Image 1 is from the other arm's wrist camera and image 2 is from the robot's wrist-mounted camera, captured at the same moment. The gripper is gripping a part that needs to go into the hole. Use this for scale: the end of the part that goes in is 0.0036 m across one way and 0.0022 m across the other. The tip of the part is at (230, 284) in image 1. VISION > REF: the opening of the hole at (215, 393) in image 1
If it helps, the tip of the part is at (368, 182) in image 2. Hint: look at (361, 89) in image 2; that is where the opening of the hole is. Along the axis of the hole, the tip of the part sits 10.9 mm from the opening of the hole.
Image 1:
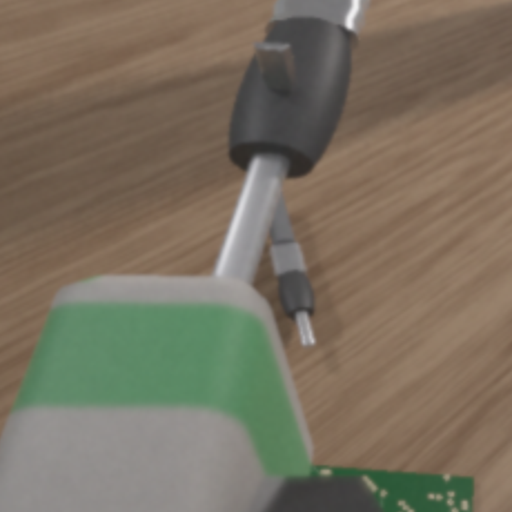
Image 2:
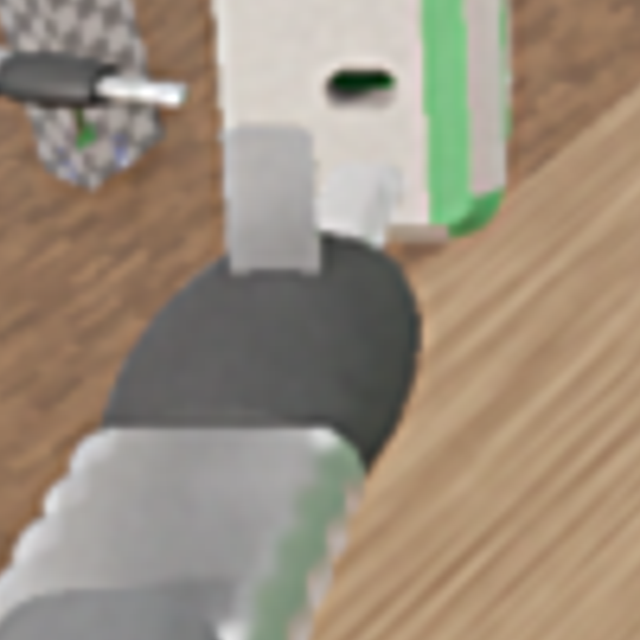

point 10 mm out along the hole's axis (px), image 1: (239, 288)
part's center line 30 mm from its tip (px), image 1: (308, 47)
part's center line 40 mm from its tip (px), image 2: (162, 593)
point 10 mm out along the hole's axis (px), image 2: (346, 163)
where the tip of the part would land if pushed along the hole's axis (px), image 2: (383, 101)
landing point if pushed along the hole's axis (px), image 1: (203, 396)
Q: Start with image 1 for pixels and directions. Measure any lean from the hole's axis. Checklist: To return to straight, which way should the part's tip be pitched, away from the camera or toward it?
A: The tip should be pitched 5° toward the camera.
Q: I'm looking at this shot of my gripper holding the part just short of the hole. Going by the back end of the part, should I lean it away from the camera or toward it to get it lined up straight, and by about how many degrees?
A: Away from the camera, 5°
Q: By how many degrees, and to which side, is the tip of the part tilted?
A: 4° to the left
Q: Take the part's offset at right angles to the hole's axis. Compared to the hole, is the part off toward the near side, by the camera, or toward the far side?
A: Toward the far side, 0.9 mm.
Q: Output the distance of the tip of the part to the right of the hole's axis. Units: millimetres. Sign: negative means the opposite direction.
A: -0.8
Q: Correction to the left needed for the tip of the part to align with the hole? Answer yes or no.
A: no
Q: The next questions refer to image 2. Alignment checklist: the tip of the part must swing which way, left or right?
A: left
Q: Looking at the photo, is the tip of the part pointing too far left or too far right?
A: It's pointing too far right.
